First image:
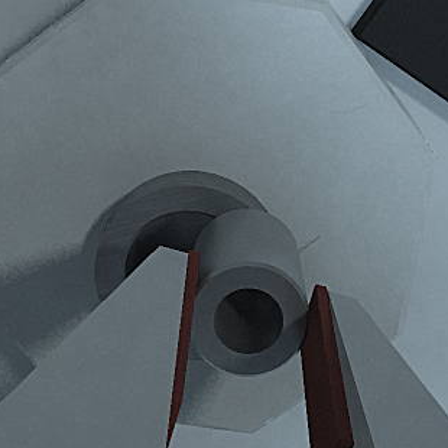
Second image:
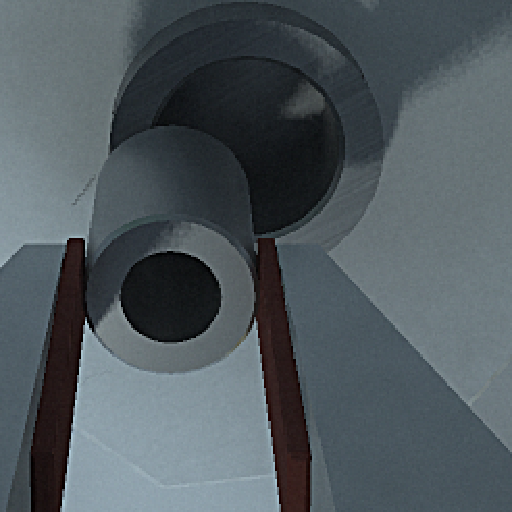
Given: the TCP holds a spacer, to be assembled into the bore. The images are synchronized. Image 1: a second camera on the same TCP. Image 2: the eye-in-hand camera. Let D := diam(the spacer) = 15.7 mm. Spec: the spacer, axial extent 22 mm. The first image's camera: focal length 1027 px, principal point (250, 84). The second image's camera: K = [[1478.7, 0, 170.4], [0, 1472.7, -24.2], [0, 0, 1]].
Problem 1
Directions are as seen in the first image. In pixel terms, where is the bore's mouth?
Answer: (188, 274)

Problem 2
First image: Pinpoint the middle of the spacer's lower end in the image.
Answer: (246, 259)

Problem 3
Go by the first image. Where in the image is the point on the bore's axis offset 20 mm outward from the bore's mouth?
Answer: (179, 336)

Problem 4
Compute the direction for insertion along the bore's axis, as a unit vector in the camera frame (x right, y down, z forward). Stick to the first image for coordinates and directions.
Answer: [0.00, -0.22, 0.98]

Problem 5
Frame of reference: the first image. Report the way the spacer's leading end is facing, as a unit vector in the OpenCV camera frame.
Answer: [-0.02, -0.19, 0.98]

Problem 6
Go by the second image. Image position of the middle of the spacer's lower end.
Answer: (172, 197)

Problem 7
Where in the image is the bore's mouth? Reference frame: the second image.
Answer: (246, 151)

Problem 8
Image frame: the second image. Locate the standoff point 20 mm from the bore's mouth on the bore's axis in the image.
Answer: (257, 227)

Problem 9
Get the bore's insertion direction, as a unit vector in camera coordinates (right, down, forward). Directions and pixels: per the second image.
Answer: [0.00, -0.22, 0.98]

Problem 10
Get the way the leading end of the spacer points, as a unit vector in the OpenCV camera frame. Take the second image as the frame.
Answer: [0.01, -0.26, 0.97]

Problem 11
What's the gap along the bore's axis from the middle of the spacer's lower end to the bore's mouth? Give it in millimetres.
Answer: 0.4 mm

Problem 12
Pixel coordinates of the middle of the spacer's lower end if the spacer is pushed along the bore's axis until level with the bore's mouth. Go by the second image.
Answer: (172, 196)

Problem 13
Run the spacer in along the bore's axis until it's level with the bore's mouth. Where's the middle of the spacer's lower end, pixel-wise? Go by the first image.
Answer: (246, 258)

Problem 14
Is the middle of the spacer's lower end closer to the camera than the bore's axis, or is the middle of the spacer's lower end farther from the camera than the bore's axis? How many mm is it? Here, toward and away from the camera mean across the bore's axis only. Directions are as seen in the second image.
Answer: Farther, 4.3 mm

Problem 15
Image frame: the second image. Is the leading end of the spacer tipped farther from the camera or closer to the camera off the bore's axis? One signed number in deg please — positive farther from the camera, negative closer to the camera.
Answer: -2

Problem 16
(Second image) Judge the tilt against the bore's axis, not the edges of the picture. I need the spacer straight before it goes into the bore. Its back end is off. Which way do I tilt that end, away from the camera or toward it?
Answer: Toward the camera.

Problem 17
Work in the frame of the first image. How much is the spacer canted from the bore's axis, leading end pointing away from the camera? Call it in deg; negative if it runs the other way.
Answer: 2

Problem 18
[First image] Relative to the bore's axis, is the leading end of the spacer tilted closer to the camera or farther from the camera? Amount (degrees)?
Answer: Farther, 2°
